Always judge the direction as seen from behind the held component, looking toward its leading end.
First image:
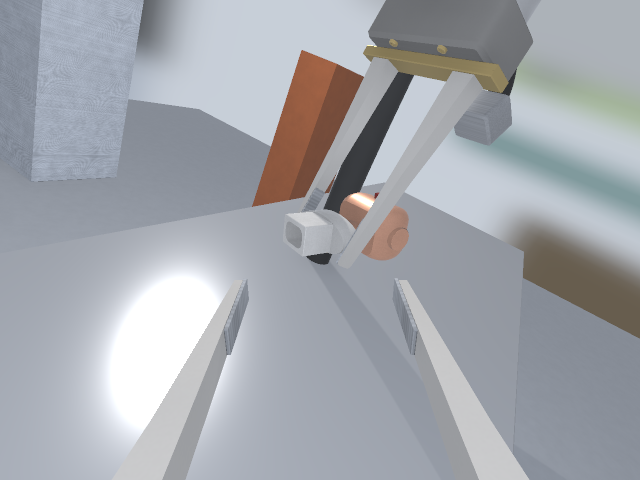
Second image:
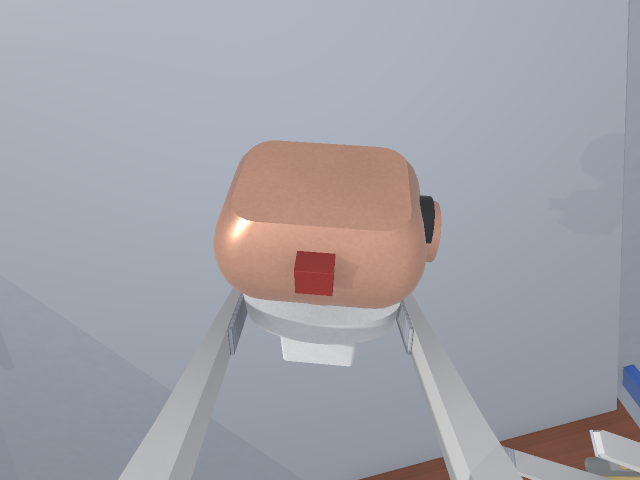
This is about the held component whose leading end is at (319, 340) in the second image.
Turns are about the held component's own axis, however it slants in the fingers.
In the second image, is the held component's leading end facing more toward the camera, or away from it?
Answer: Away
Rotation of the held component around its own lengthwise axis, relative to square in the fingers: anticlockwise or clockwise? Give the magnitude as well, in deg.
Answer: 5° clockwise
